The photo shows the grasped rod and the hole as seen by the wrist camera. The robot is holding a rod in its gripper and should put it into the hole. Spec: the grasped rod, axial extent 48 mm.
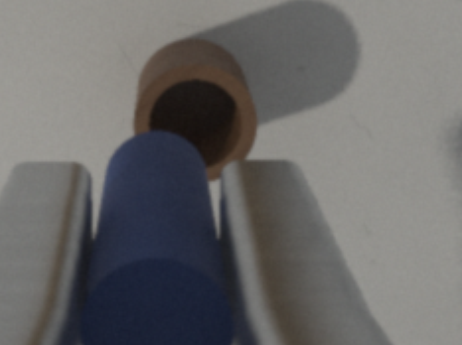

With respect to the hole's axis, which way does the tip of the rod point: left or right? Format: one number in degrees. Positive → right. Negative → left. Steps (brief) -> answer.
Tip at (156, 180)
30 mm back along its center line: (156, 259)
If it were straight, that would be at (153, 268)
The difference has a component of 3.2 px right
At about 9.47 px/mm, that's 3.2 / 9.47 = 0.3 mm
Its back end leans asin(0.3 / 30) = 1° that way, so its tip points left
So: -1
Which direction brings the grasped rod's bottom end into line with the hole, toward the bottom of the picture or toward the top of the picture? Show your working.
Tip at (156, 180), hole at (195, 124)
Gap along the axis ≈ 43.8 mm
Pushed straight in, it lands at (158, 103)
Its miss has a component of 21.3 px toward the top of the picture
Scale that way ≈ 5.56 px/mm
Offset = 21.3 / 5.56 = 3.8 mm
So: down
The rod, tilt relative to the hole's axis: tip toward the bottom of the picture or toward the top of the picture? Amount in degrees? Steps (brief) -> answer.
Tip at (156, 180)
30 mm back along its center line: (156, 259)
If it were straight, that would be at (153, 268)
The difference has a component of 8.5 px toward the top of the picture
At about 8.85 px/mm, that's 8.5 / 8.85 = 1.0 mm
Its back end leans asin(1.0 / 30) = 2° that way, so its tip points toward the bottom of the picture
So: 2° down
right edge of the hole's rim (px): (242, 125)
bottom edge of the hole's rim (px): (194, 169)
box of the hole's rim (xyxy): [148, 79, 242, 169]
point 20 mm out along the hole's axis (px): (198, 157)
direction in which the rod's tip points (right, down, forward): [0.02, -0.20, 0.98]
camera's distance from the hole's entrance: 18.4 cm
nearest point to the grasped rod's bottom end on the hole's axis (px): (203, 208)
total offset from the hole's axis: 7.5 mm
